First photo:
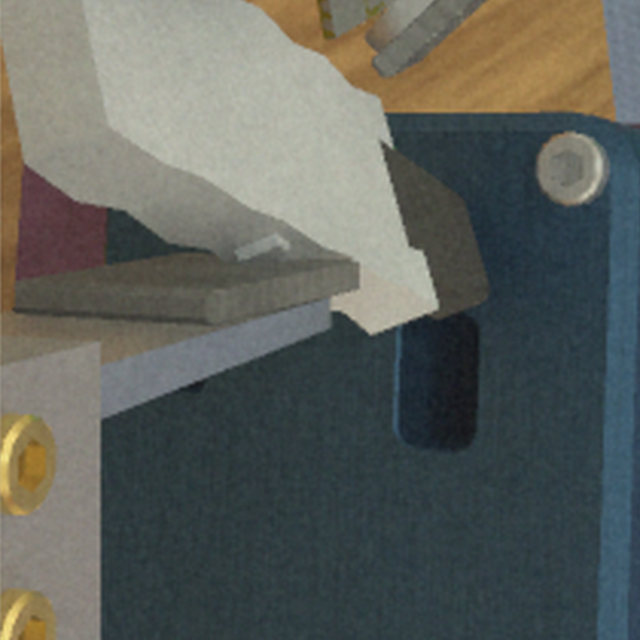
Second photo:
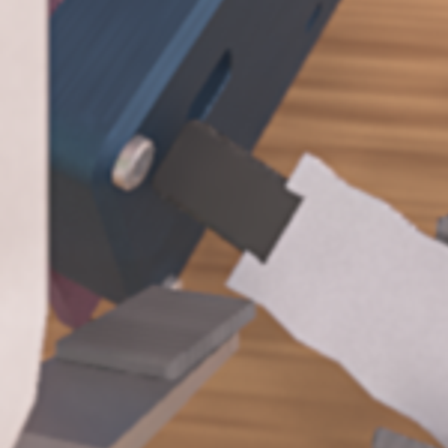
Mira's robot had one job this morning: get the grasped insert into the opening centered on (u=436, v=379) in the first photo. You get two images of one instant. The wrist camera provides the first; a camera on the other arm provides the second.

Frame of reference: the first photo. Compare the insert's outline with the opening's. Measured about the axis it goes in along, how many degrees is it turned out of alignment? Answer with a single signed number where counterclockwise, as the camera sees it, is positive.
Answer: +23 degrees
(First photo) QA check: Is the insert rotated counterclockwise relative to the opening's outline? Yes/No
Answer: Yes
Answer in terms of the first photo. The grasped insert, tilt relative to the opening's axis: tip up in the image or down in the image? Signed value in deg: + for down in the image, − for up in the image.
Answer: +10
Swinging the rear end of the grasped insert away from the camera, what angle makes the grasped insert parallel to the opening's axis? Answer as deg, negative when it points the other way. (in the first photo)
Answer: +5
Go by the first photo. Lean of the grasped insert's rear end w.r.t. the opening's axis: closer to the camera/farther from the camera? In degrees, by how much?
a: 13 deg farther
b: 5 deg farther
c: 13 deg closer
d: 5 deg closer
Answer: d
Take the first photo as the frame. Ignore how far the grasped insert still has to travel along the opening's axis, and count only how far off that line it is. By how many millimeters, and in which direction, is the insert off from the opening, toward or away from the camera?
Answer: 2 mm toward the camera
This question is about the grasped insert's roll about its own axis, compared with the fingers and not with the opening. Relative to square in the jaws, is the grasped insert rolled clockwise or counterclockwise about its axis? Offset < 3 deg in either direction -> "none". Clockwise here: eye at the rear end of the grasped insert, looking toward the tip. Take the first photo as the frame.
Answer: counterclockwise
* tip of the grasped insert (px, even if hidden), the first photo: x=446, y=256
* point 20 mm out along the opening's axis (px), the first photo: x=325, y=383
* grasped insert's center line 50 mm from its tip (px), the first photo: x=183, y=97
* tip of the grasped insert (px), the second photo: x=178, y=154
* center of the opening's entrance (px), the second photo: x=210, y=91
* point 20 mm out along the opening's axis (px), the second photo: x=335, y=149
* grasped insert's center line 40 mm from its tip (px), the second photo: x=426, y=327
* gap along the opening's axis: 1 mm
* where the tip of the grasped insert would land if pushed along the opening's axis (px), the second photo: x=169, y=150
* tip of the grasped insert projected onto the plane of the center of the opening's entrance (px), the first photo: x=453, y=257
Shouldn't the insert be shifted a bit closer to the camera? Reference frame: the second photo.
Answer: No
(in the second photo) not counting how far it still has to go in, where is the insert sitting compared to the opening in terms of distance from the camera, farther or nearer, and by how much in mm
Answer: nearer, 6 mm
